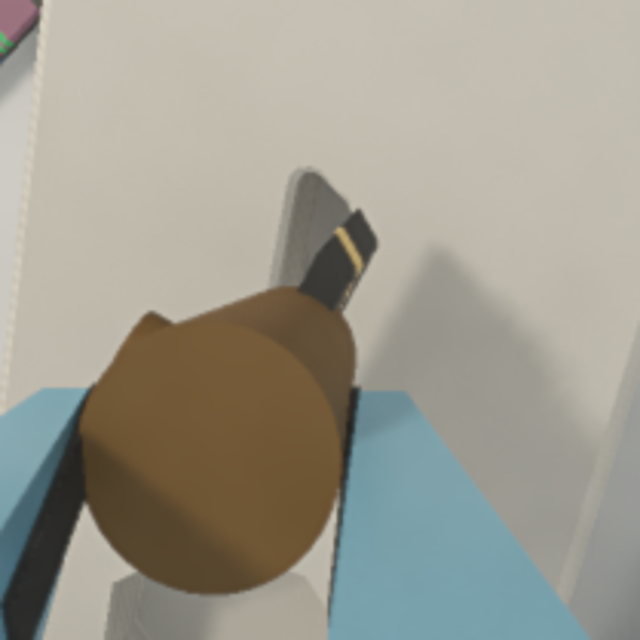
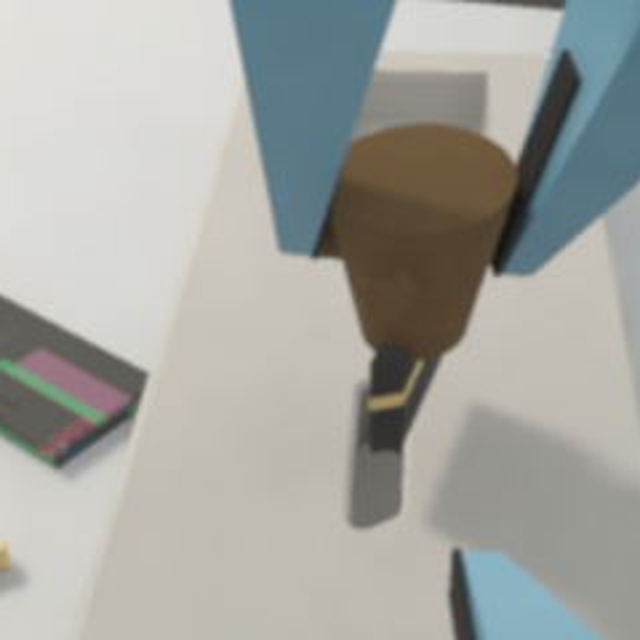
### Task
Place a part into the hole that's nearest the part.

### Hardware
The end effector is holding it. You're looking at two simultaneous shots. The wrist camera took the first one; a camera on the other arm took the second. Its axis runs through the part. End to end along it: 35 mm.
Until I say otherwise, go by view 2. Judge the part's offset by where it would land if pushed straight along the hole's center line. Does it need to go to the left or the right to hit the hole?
left
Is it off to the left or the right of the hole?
right
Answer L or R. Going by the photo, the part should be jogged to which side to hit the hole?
L
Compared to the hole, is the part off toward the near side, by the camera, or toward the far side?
Toward the far side, 3 mm.
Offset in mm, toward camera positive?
-3 mm
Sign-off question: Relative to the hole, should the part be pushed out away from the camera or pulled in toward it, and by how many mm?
In toward the camera, 3 mm
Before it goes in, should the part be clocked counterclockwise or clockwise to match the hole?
counterclockwise
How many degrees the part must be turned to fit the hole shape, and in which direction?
14.7° counterclockwise
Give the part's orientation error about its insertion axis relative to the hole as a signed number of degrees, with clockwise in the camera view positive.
14.7°
